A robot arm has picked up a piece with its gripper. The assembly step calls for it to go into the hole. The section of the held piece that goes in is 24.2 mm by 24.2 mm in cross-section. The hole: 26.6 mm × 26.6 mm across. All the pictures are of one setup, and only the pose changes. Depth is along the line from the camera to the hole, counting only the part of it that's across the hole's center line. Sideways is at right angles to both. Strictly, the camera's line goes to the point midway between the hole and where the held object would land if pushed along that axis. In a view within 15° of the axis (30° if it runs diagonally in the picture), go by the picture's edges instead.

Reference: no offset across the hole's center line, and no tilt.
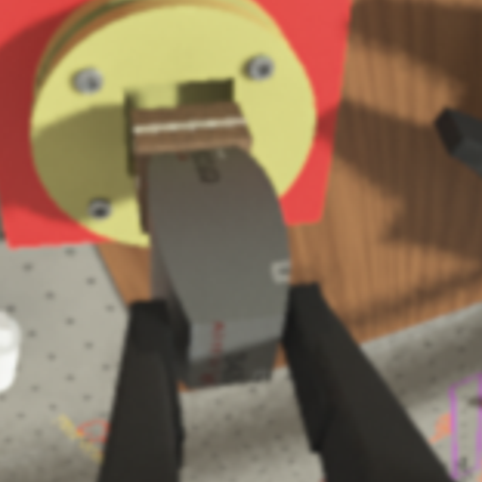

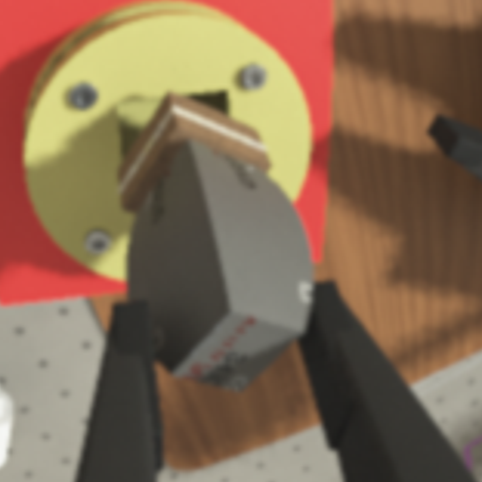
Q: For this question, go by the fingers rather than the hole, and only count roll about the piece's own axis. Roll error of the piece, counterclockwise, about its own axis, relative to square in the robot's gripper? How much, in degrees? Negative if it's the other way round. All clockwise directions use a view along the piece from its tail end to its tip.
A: -31
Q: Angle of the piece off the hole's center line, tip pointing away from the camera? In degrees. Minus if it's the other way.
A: -9
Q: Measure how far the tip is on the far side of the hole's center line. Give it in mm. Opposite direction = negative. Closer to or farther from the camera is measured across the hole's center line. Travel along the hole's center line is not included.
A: -1
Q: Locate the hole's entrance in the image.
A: x=176, y=148

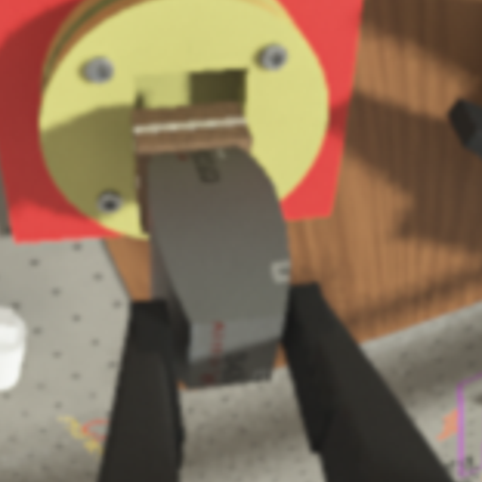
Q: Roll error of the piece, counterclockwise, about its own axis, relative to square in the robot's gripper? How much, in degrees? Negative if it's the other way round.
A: 0
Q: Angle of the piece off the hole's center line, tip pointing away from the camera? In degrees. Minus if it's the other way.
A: 0
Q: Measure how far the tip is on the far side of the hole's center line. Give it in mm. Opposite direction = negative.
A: 3
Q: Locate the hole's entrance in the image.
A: x=191, y=120

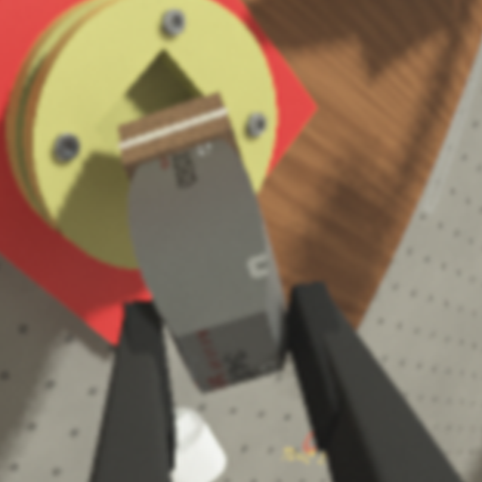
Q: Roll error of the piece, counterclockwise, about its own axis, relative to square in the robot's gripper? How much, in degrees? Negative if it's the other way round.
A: 17
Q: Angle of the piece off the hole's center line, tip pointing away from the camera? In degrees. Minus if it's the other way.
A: 14
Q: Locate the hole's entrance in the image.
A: x=162, y=123

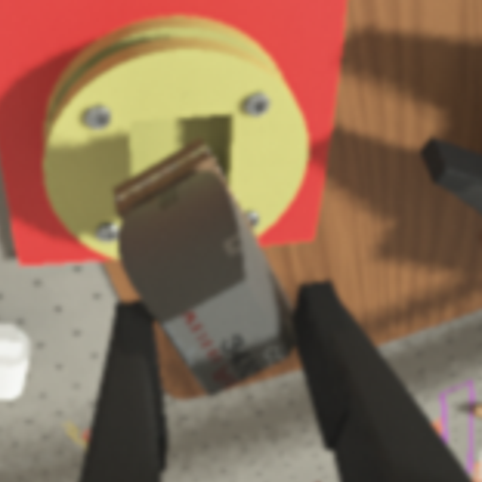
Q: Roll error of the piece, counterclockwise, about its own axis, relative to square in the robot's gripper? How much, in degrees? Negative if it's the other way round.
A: 27
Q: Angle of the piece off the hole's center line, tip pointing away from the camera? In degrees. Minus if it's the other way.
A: 16
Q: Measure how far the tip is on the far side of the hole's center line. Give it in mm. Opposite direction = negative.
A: 0
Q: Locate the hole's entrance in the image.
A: x=181, y=160

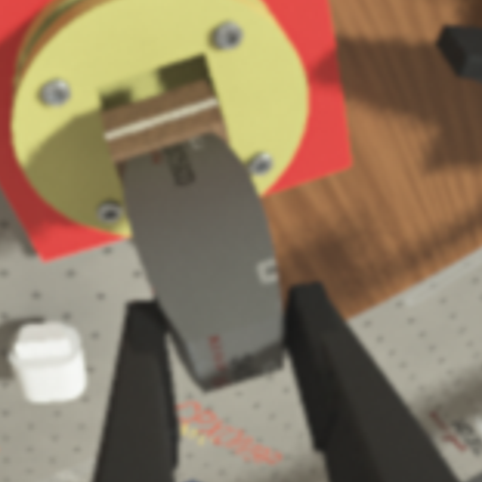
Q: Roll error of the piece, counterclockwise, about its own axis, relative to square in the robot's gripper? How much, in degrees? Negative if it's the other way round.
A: 13
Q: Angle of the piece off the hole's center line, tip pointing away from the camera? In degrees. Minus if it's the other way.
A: -4
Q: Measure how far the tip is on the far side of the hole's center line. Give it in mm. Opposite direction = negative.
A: 2
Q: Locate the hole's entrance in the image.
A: x=164, y=116

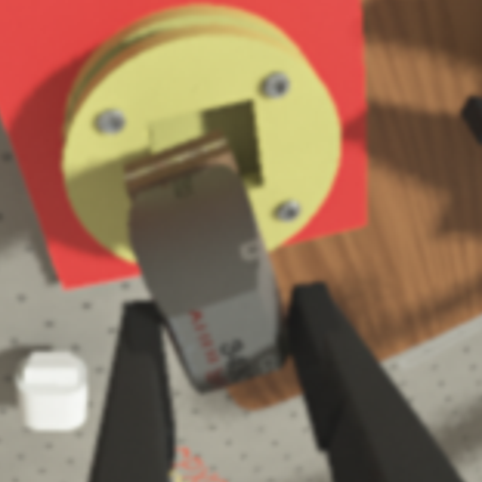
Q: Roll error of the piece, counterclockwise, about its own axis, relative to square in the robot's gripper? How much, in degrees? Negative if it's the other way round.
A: 18
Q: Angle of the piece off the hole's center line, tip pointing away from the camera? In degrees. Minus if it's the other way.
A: 10
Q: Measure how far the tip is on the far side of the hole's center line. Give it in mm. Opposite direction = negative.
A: 3
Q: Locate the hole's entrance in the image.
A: x=207, y=155

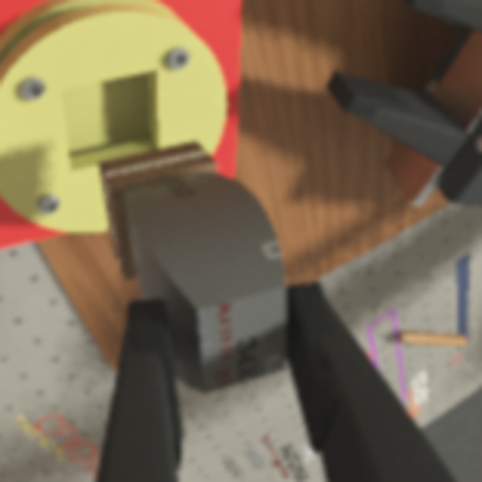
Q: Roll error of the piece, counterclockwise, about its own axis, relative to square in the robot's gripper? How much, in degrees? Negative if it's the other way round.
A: 5
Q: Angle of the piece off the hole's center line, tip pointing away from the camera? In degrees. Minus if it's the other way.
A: 14
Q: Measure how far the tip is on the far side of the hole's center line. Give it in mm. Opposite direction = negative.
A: 2
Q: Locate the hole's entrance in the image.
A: x=112, y=121
